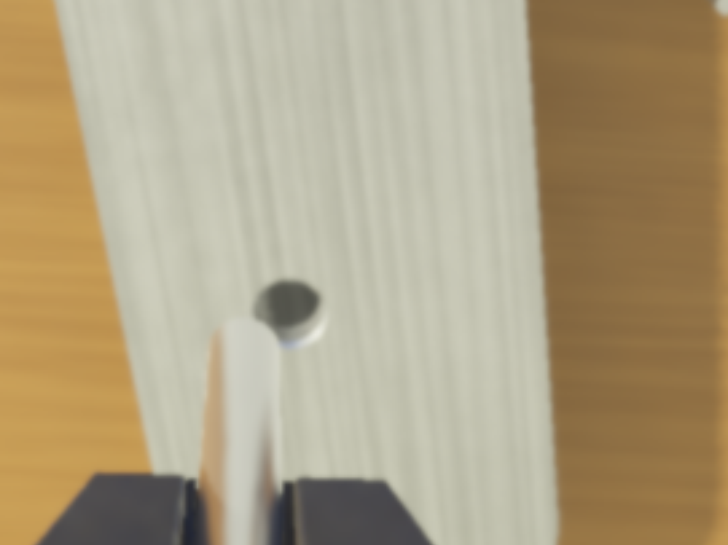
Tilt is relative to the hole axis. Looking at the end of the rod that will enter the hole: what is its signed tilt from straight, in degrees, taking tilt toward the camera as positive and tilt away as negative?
-2.9°
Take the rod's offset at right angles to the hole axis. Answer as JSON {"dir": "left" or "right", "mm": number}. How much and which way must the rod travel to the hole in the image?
{"dir": "right", "mm": 4.8}
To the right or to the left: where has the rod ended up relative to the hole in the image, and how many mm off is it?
To the left, 4.8 mm
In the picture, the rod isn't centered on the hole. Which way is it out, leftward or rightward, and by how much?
Leftward, 4.8 mm
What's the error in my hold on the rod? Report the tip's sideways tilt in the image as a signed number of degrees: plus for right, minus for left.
2.1°
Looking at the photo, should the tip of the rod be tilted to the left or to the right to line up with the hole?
To the left.
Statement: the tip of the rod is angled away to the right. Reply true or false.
true
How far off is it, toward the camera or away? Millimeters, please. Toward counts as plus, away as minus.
+13.6 mm
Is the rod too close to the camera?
Yes.
